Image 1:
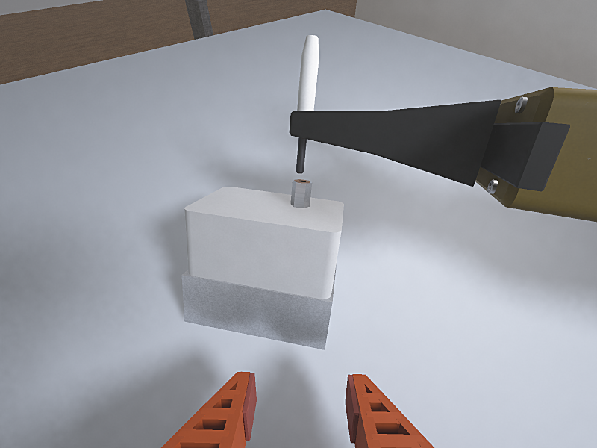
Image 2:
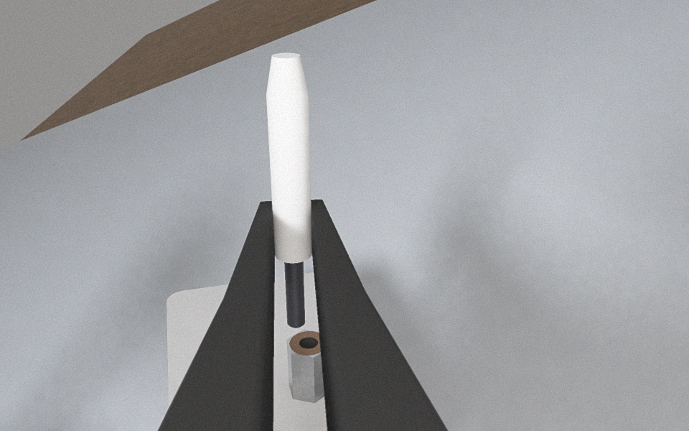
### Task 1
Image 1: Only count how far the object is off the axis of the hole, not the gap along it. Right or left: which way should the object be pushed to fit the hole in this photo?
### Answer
It should be pushed to the right.

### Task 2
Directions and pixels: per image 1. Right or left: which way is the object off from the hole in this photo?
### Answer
It's off to the left.

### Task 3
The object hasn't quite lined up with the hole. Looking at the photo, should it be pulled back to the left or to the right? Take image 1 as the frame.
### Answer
It should be pulled back to the right.

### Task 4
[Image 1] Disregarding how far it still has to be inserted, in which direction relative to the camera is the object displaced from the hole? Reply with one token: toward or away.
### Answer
toward
